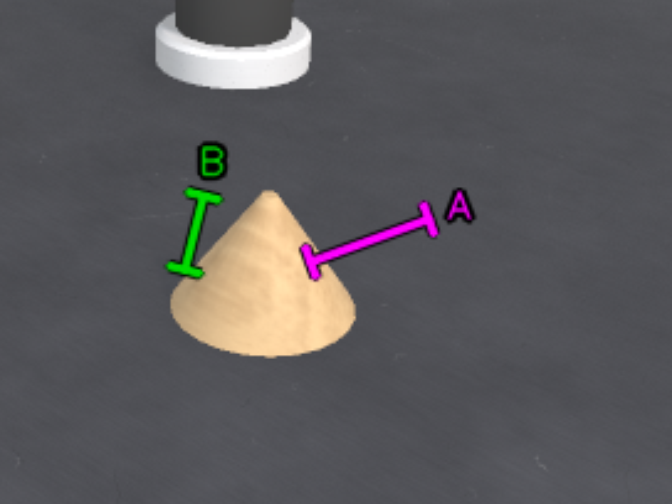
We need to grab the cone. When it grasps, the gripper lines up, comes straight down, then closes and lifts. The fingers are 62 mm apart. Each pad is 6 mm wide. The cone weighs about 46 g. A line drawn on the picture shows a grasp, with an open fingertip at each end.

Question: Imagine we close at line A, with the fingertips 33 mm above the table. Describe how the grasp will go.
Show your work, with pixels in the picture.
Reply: Open fingertips: (310, 261) and (428, 219)
Way in: clear.
Between the pads: nothing. They close 10 mm to the side of it.
Answer: The fingers miss it, and close on air.
